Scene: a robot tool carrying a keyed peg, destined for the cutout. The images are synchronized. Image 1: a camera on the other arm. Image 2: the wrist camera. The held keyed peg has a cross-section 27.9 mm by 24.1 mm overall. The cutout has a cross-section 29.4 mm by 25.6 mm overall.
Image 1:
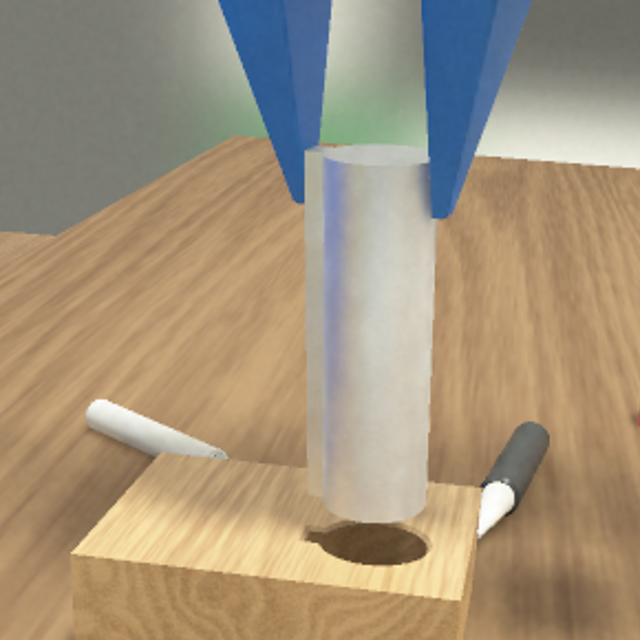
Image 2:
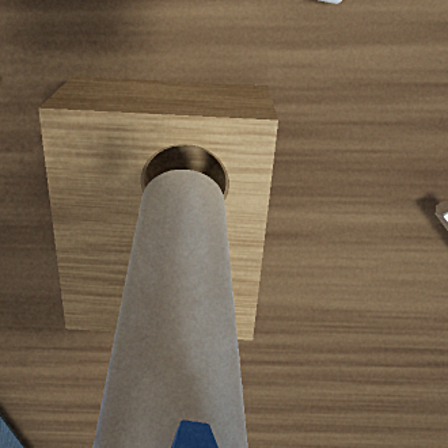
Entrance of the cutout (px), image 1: [374, 541]
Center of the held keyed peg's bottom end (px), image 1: [374, 501]
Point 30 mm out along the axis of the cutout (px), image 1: [382, 421]
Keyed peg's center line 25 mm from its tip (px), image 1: [376, 400]
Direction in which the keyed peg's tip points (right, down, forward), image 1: [-0.02, 0.87, 0.48]
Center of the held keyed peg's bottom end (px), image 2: [182, 204]
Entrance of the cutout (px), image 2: [184, 183]
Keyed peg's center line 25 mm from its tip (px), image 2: [179, 269]
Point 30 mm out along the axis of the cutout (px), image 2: [175, 248]
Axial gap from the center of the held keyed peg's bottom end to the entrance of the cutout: 10.4 mm
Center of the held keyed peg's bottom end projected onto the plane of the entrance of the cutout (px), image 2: [185, 185]
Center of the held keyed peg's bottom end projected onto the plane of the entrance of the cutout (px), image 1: [372, 541]
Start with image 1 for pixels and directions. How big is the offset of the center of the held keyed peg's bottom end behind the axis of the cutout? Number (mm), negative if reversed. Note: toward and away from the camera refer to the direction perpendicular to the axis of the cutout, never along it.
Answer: -0.2
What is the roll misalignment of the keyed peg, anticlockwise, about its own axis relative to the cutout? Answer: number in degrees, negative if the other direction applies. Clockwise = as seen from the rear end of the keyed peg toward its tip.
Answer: -13.4
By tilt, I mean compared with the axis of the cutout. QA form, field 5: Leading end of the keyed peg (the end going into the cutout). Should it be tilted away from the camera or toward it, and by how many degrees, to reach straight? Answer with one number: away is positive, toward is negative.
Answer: -2.9°
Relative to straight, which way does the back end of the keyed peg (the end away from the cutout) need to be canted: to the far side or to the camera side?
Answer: Far side
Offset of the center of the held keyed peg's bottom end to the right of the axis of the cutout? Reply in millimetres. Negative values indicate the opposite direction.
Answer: -0.6
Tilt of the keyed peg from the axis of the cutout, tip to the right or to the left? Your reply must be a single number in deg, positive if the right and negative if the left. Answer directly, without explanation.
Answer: 2.6
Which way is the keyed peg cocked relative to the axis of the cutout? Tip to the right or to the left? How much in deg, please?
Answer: Right, 2.6°
